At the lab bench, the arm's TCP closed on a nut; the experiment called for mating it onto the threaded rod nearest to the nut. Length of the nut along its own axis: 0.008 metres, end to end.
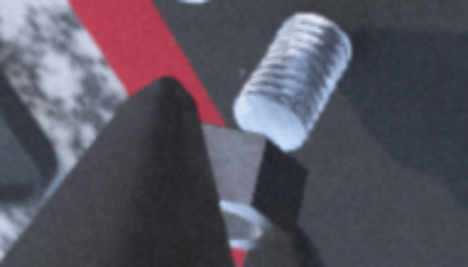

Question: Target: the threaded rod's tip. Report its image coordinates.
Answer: (268, 124)
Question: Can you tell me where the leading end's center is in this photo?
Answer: (231, 153)
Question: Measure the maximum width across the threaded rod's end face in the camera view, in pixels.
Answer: 77 px
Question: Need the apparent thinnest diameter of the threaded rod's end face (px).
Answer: 45 px
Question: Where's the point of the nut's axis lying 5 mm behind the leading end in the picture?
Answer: (221, 193)
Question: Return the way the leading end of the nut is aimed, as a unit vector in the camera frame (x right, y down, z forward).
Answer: [0.23, -0.84, 0.49]
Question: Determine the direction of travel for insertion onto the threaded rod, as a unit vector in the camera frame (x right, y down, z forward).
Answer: [0.44, -0.62, 0.65]
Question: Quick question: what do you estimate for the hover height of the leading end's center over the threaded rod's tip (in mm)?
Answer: 8.3 mm
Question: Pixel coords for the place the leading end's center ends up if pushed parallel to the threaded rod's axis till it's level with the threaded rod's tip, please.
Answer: (261, 103)
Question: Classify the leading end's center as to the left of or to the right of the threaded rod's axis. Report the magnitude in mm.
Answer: left, 2.0 mm
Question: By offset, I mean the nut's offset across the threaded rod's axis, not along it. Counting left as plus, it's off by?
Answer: 2.0 mm
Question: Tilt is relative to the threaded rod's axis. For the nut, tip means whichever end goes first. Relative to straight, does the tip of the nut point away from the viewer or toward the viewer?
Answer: toward
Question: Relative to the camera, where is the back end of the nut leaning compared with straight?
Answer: Away from the camera
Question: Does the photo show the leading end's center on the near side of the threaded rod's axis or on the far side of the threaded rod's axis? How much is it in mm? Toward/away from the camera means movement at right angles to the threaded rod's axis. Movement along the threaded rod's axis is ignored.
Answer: near side, 2.9 mm
